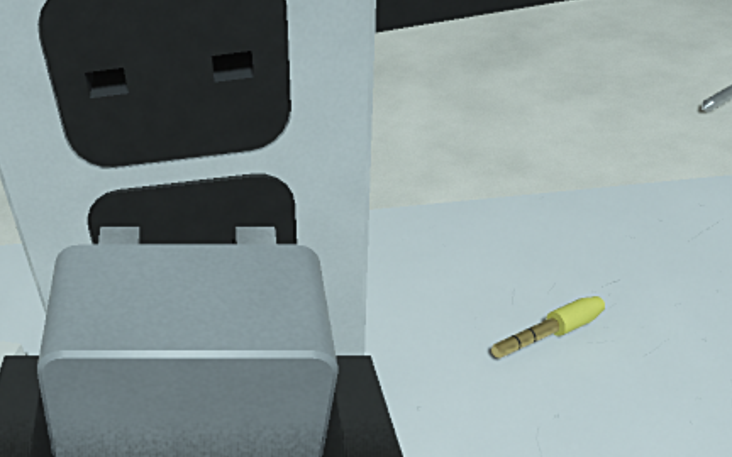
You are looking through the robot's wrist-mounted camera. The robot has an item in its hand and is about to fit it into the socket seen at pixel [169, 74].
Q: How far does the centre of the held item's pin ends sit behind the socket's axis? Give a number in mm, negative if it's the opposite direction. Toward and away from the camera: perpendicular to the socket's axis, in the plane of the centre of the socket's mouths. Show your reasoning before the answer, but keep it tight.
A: Leading end at (187,235), socket at (169,74)
Gap along the axis ≈ 26.2 mm
Pushed straight in, it lands at (187,152)
Its miss has a component of 76.8 px away from the viewer
Scale that way ≈ 5.31 px/mm
Offset = 76.8 / 5.31 = 14.5 mm
=> 14.5
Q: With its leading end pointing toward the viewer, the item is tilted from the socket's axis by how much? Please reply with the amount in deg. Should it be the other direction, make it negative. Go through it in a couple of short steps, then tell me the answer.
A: Leading end at (187,235)
30 mm back along its center line: (187,359)
If it were straight, that would be at (187,359)
The difference has a component of 0.0 px away from the viewer
At about 5.21 px/mm, that's 0.0 / 5.21 = 0.0 mm
Its back end leans asin(0.0 / 30) = 0° that way
=> 0
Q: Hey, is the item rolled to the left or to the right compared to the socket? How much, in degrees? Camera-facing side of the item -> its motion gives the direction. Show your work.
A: Across its leading end, its midline runs from (101,235) to (273,235)
Matched to the socket, that would run from (103,244) to (273,225)
So it's rolled about 8° to the right
=> 8° right
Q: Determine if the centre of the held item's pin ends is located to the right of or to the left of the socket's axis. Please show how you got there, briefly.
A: Leading end at (187,235), socket at (169,74)
Gap along the axis ≈ 26.2 mm
Pushed straight in, it lands at (187,152)
Its miss has a component of 19.4 px to the right
Scale that way ≈ 5.59 px/mm
Offset = 19.4 / 5.59 = 3.5 mm
=> Right
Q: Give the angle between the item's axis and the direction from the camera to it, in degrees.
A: 35
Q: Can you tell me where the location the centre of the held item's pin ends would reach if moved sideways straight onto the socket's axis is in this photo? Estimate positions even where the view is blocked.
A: (166,154)
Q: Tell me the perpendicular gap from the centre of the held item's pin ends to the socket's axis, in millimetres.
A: 14.9
